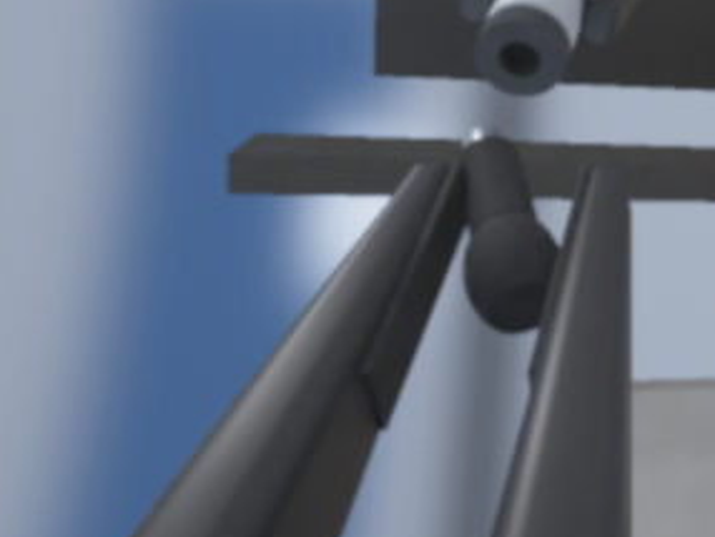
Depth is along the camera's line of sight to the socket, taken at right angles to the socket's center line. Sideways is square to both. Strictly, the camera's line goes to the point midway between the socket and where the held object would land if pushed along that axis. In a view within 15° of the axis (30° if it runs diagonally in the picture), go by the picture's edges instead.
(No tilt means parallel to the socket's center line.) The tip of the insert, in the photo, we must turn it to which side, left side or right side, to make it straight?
right
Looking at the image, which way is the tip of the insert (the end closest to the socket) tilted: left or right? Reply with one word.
left
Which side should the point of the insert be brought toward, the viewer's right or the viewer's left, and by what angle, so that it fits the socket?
The viewer's right, 20°
